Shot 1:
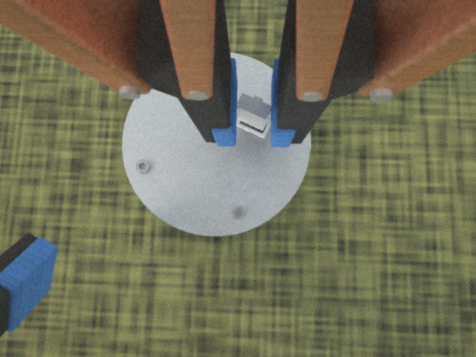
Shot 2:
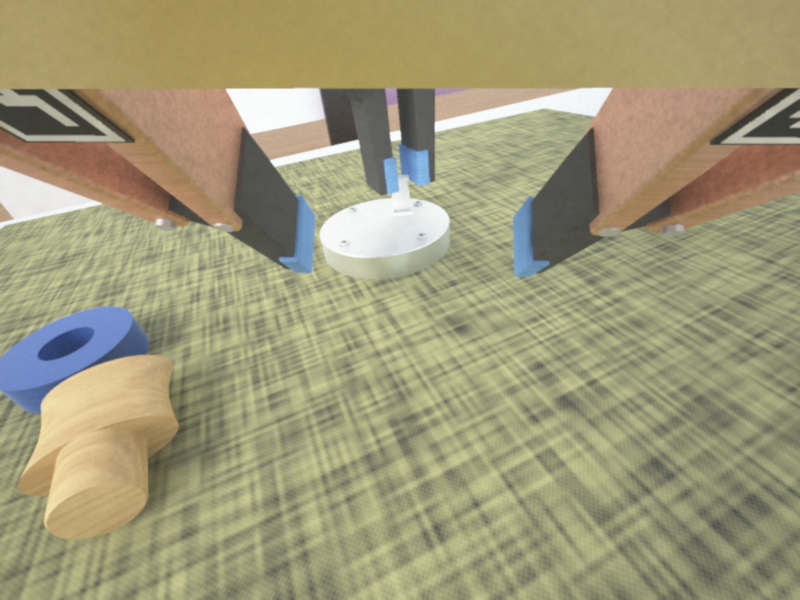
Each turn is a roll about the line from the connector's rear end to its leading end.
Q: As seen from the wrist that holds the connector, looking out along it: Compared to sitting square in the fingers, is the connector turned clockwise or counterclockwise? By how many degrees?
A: 25° clockwise
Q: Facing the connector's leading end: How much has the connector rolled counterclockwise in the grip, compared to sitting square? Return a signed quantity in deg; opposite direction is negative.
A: 25
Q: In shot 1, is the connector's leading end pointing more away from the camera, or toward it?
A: away
